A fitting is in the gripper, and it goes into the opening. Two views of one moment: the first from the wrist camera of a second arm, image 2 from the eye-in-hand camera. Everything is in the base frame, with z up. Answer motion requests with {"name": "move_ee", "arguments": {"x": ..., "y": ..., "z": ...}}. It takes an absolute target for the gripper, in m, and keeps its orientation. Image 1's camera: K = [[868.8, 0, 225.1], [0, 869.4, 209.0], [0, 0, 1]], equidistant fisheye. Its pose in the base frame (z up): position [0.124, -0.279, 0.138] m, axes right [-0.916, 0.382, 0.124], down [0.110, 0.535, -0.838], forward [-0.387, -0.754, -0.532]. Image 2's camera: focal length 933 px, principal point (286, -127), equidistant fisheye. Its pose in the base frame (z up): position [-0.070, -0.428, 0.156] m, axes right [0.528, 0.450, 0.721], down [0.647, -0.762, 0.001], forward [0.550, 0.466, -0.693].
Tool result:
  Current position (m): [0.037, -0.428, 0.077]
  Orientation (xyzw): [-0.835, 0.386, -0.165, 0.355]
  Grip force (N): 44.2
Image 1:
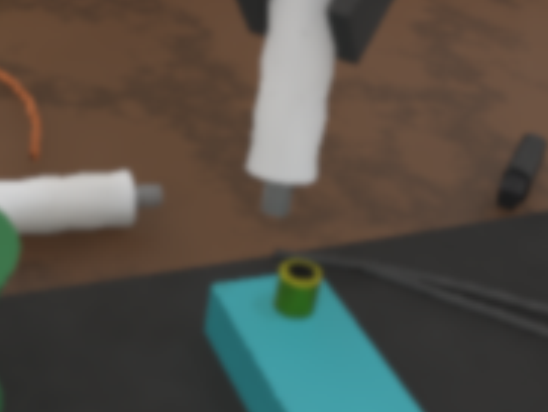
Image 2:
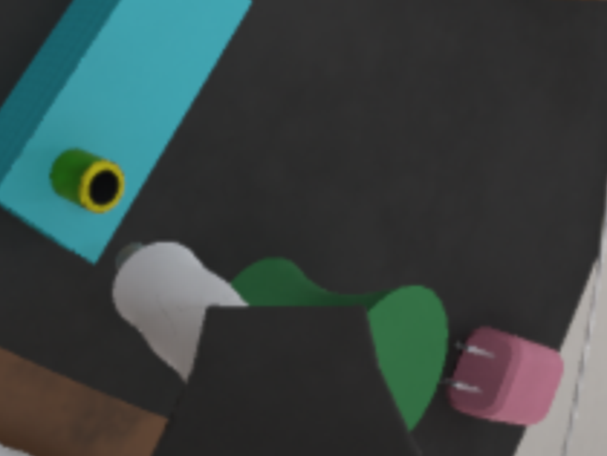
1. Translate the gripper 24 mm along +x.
{"name": "move_ee", "arguments": {"x": 0.061, "y": -0.428, "z": 0.077}}

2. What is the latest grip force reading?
44.2 N
